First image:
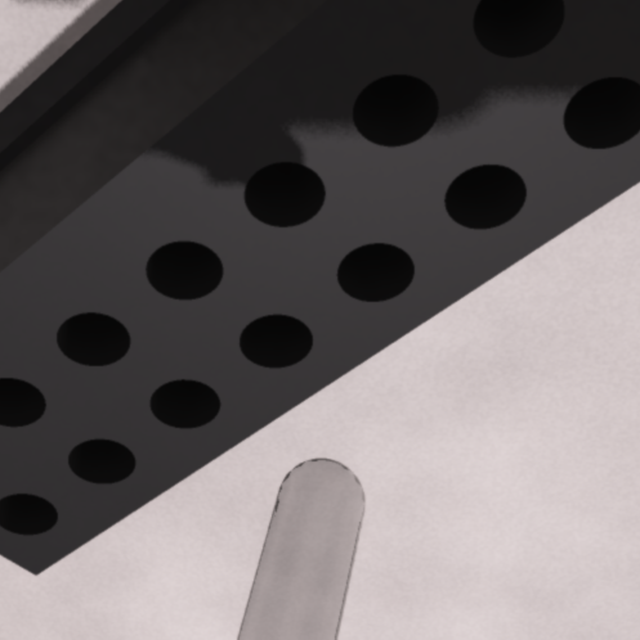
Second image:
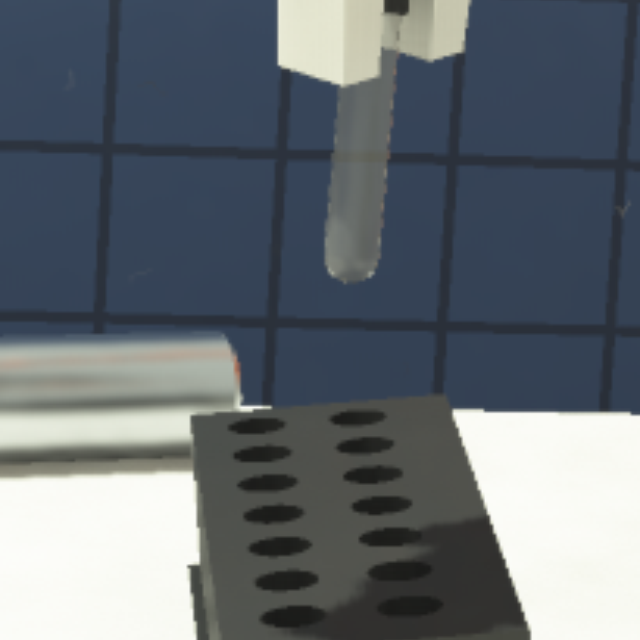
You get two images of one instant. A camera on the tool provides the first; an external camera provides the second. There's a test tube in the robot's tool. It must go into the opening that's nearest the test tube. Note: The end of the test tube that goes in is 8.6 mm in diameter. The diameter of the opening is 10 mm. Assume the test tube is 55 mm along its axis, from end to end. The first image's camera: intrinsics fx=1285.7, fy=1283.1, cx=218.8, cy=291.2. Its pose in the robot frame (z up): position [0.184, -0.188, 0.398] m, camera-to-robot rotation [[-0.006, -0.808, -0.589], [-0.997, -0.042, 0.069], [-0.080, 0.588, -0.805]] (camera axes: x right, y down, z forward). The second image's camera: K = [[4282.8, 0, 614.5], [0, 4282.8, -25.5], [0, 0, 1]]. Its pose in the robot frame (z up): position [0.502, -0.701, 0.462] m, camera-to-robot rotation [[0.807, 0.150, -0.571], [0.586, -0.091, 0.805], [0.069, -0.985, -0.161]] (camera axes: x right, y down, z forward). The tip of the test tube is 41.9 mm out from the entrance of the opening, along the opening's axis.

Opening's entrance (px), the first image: (284, 195)
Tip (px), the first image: (329, 470)
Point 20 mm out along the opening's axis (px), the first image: (291, 302)
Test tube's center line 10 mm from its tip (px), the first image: (309, 549)
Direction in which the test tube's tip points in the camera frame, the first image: [0.25, -0.65, 0.72]
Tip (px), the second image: (348, 282)
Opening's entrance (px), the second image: (390, 537)
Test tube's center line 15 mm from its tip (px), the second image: (357, 186)
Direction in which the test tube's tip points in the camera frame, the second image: [-0.09, 1.00, -0.03]
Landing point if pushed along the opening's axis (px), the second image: (364, 539)
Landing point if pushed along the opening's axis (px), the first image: (307, 214)
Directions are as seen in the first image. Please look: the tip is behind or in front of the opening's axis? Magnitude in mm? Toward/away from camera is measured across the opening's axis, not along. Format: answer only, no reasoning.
3.3 mm behind
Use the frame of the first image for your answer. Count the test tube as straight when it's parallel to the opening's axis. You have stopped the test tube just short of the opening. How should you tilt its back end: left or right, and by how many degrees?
Right, 14.2°
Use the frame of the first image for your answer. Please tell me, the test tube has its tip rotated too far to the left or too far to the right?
Too far to the right.
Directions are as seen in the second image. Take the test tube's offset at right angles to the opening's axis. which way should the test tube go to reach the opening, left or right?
right
